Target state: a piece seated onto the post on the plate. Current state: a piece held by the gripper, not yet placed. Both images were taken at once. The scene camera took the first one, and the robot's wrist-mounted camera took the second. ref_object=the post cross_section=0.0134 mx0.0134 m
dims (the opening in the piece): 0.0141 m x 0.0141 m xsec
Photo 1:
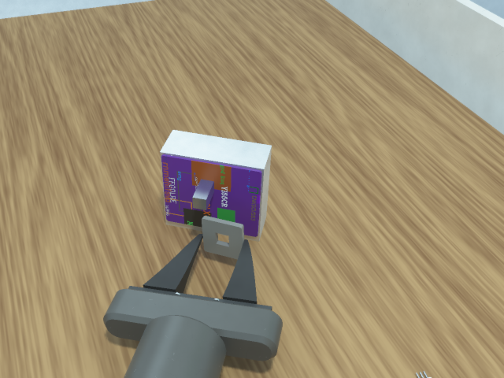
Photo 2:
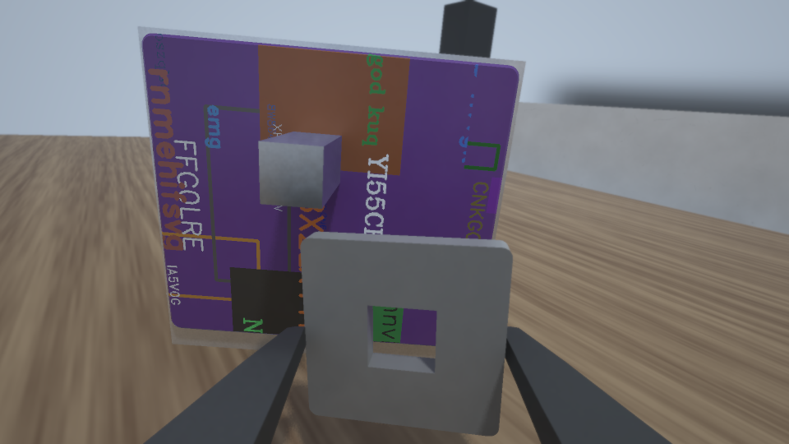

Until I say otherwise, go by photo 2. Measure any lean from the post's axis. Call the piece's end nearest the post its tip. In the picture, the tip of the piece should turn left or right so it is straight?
left

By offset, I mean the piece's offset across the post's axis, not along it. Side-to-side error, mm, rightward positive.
33 mm

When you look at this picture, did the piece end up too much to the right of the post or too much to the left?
right

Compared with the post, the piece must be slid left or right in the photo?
Left

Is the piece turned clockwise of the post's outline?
No.

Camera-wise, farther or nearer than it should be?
Farther

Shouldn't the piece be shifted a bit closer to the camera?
Yes
